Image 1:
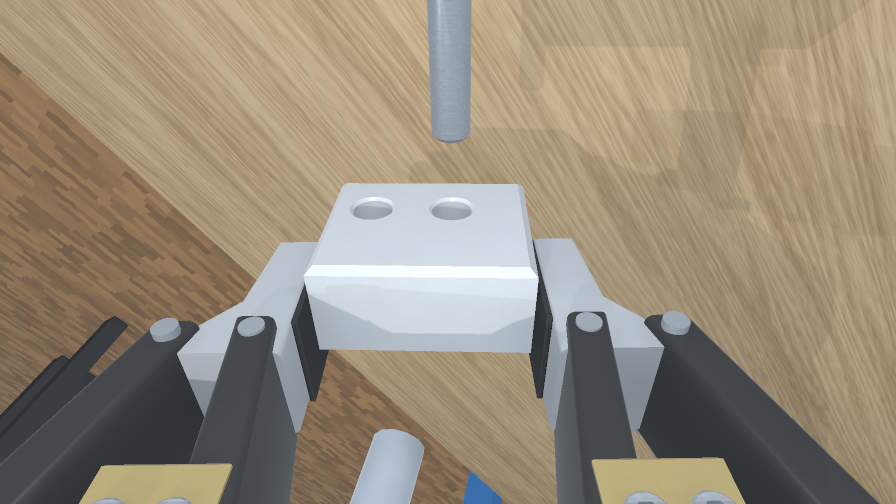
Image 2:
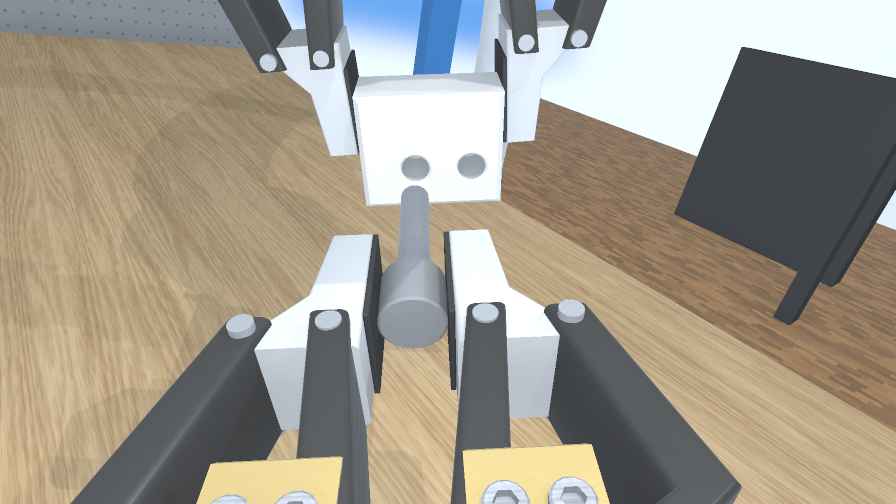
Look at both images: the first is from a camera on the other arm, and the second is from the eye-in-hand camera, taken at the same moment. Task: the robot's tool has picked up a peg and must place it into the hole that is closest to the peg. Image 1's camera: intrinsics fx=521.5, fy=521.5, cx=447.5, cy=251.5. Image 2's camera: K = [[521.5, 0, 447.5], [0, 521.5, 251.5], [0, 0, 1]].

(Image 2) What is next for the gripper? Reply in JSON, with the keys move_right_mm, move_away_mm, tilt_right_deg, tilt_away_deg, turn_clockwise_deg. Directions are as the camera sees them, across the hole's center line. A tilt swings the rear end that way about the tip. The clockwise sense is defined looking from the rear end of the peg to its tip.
{"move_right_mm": 0.0, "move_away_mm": 0.0, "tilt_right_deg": 0, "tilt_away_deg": 0, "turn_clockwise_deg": 0}
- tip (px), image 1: [450, 137]
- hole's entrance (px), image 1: [451, 208]
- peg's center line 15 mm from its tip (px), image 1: [450, 63]
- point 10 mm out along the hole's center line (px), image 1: [451, 167]
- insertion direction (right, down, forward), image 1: [0.01, 0.82, 0.57]
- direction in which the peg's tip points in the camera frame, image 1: [0.01, 0.82, 0.57]
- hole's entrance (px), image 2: [415, 169]
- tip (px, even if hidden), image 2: [414, 195]
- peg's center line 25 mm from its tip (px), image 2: [414, 244]
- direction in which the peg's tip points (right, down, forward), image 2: [-0.04, -0.58, 0.81]
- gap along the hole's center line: 16.9 mm
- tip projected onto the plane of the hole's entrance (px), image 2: [415, 169]
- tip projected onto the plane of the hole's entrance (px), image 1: [451, 208]
